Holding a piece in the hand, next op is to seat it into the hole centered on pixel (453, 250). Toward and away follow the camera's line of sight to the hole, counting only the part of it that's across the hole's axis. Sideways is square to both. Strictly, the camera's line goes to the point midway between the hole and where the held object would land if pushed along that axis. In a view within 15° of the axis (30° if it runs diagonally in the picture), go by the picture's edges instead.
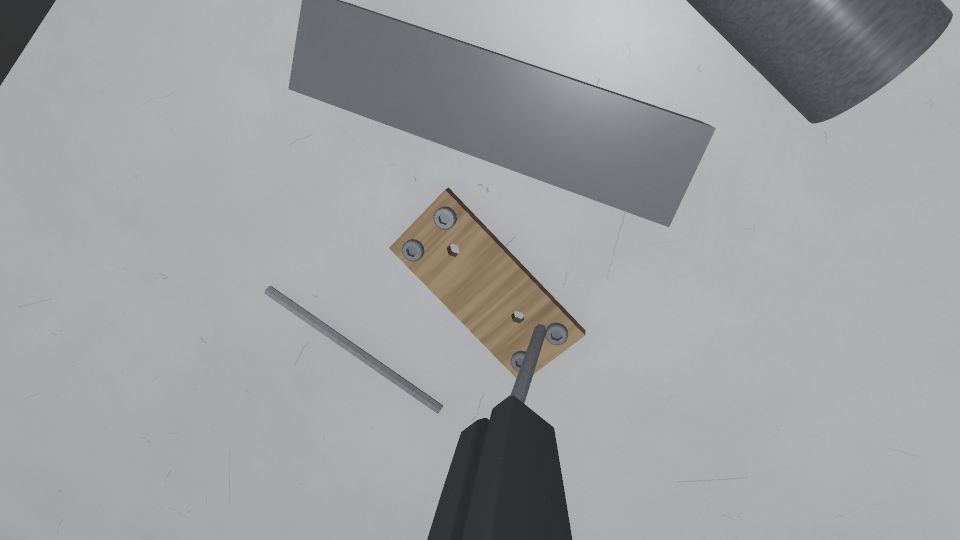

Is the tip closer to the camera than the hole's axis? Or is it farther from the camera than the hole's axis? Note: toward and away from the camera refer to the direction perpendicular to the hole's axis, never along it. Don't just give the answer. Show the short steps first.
Tip at [540, 328], hole at [453, 250]
Gap along the axis ≈ 1.5 mm
Pushed straight in, it lands at [541, 326]
Its miss has a component of 19.0 px farther from the camera
Scale that way ≈ 3.23 px/mm
Offset = 19.0 / 3.23 = 5.9 mm
Final answer: farther

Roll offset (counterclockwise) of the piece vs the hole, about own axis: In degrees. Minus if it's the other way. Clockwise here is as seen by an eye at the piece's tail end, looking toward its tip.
0

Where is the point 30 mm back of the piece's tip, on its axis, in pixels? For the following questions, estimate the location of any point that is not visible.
[522, 383]

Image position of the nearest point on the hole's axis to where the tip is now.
[451, 251]

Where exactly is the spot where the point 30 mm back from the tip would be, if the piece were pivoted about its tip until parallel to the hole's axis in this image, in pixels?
[522, 383]
